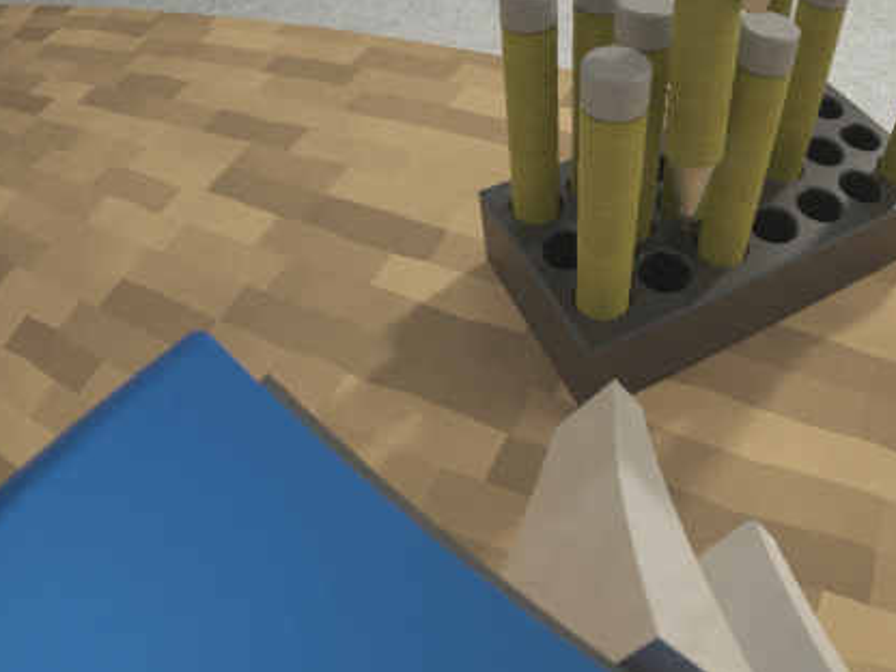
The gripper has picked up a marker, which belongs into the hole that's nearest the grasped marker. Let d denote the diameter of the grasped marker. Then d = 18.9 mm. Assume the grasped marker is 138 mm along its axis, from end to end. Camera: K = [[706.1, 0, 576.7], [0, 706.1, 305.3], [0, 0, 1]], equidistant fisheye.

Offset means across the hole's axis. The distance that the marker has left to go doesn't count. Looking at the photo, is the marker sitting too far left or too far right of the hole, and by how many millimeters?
Too far right, 4.7 mm
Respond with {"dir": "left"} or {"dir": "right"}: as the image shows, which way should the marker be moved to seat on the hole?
{"dir": "left"}
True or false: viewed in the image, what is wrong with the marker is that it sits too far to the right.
True
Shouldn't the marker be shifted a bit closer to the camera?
Yes
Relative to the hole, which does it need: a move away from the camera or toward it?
toward
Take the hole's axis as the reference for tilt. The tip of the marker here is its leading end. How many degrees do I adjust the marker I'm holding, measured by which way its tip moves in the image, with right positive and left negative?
-2°
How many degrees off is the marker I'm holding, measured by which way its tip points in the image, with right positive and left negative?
2°
